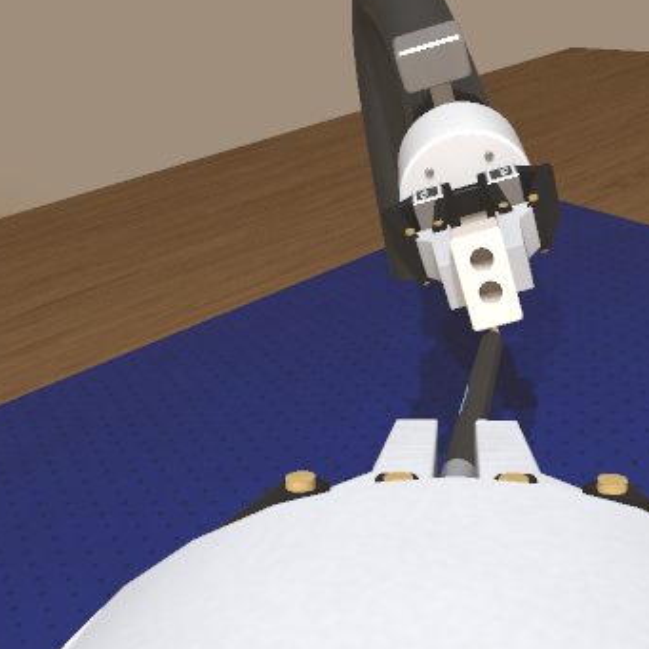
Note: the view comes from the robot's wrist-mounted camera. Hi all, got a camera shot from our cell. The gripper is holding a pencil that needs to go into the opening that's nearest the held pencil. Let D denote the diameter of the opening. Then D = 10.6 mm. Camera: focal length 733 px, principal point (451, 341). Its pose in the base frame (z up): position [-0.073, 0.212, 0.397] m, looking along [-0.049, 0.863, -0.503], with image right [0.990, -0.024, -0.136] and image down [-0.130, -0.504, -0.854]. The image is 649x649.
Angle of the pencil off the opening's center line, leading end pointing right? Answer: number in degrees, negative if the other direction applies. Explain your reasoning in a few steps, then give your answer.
Leading end at (496, 326)
50 mm back along its center line: (484, 371)
If it were straight, that would be at (504, 373)
The difference has a component of 19.7 px left
At about 3.44 px/mm, that's 19.7 / 3.44 = 5.7 mm
Its rear end leans asin(5.7 / 50) = 7° that way, so its leading end points right
Answer: 7
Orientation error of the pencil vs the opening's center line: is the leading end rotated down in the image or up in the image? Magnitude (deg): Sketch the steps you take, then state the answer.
Leading end at (496, 326)
50 mm back along its center line: (484, 371)
If it were straight, that would be at (504, 373)
The difference has a component of 1.3 px up in the image
At about 3.24 px/mm, that's 1.3 / 3.24 = 0.4 mm
Its rear end leans asin(0.4 / 50) = 0° that way
Answer: 0 degrees
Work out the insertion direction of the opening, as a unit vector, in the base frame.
[0.00, 0.97, -0.23]
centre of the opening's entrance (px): (490, 292)
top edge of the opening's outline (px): (490, 280)
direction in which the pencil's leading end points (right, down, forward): [0.12, -0.28, 0.95]
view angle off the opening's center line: 13 degrees
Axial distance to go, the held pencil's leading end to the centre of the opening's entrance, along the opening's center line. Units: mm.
Can't tell exactly when looking along the axis: roughly 54 to 88 mm. A side view would help.
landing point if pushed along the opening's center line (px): (488, 285)
